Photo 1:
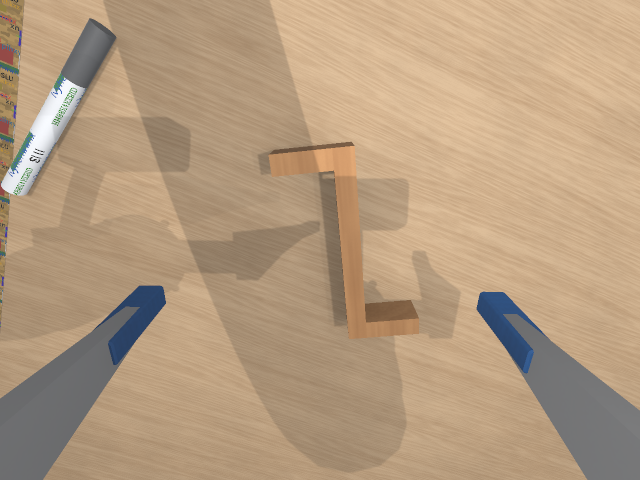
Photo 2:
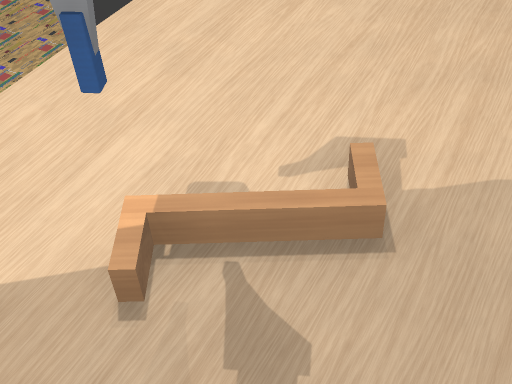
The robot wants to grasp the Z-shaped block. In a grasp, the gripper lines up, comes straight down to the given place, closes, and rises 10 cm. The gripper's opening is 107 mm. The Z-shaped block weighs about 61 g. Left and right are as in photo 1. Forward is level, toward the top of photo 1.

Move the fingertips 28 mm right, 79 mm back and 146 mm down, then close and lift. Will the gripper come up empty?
No.

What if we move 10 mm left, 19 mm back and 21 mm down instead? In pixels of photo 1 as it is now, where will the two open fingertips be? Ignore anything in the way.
(172, 307) and (425, 312)

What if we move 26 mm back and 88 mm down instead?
(235, 256) and (409, 259)
